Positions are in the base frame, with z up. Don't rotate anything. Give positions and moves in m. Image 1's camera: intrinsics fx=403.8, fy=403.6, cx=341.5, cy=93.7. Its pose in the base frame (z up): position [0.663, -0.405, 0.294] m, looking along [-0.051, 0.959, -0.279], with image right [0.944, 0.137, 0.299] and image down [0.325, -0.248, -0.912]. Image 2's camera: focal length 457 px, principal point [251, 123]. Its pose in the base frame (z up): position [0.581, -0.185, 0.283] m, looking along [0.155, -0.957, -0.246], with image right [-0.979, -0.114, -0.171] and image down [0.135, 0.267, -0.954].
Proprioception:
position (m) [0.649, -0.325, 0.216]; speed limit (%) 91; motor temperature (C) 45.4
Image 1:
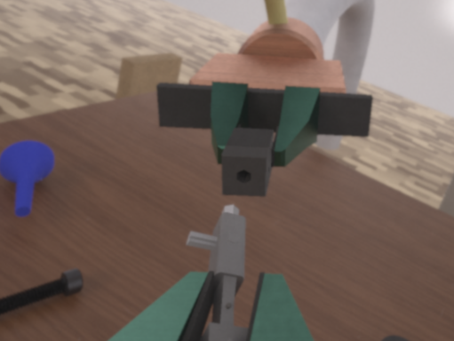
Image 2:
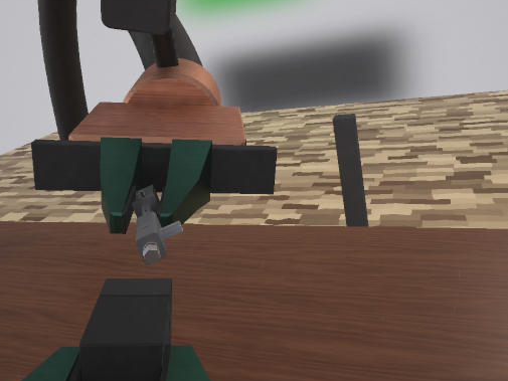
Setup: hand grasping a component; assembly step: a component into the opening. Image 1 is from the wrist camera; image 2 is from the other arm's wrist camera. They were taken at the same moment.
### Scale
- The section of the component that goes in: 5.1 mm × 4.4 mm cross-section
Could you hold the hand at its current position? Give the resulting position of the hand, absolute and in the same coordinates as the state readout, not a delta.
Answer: [0.649, -0.325, 0.216]
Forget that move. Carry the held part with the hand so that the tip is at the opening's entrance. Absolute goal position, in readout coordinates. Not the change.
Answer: [0.645, -0.303, 0.215]
